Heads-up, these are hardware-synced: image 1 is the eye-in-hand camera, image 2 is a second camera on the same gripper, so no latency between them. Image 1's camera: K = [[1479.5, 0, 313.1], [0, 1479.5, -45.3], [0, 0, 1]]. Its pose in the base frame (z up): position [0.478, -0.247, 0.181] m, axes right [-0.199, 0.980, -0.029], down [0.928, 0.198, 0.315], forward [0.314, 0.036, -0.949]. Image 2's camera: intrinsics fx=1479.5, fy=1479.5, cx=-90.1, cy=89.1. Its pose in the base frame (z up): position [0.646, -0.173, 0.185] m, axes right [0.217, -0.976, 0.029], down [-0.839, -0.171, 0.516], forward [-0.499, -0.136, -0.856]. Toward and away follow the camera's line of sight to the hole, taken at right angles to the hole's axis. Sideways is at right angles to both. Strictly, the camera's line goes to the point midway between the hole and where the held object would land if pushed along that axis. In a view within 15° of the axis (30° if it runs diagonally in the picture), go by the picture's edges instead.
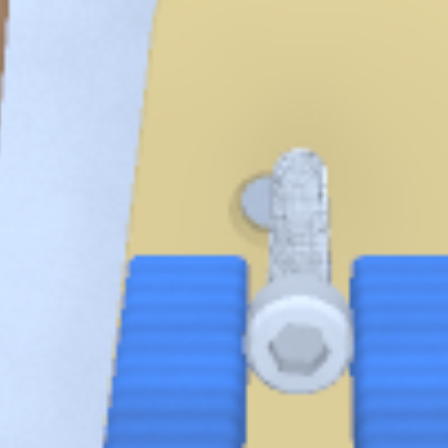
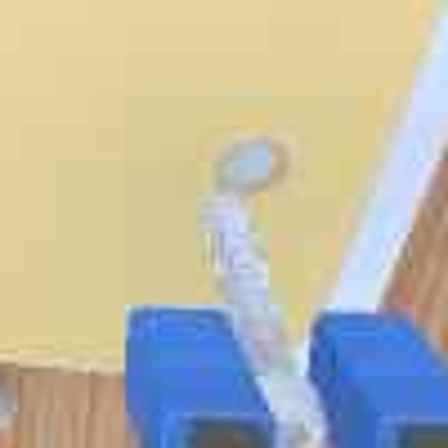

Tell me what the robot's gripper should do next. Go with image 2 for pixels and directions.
Swing the held bolt's rear end 3 degrees right and 2 degrees toward the camera, pivoting on its tip. Shift the held bolt 5 mm right and 3 mm toward the camera. Then push it straight in.
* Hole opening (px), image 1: (272, 211)
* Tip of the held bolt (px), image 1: (299, 172)
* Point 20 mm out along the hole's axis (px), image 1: (261, 309)
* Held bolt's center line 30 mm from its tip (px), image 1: (299, 307)
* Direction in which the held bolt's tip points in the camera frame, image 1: [-0.01, -0.26, 0.97]
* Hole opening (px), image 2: (253, 173)
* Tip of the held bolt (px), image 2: (224, 207)
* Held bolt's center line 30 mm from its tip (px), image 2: (270, 385)
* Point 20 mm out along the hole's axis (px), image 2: (294, 275)
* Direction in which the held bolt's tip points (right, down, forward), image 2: [0.01, -0.57, 0.82]
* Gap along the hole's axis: 0 mm
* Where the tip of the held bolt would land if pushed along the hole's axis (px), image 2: (223, 206)
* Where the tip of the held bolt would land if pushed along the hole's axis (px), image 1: (299, 171)
